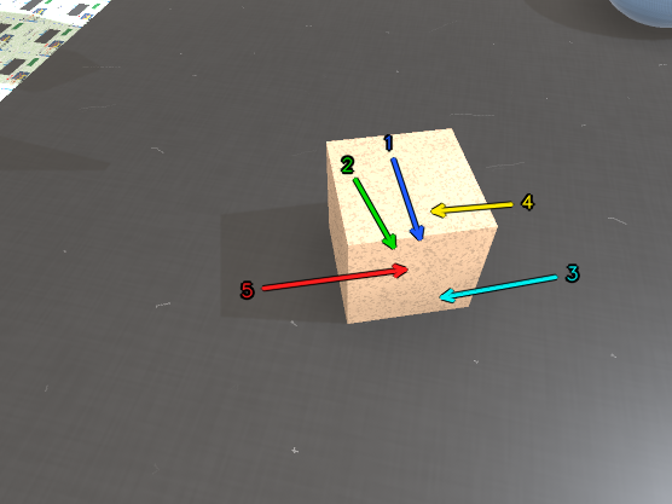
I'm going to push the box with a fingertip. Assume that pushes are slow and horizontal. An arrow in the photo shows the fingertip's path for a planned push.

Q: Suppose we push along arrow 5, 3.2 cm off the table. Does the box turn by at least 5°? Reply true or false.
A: true
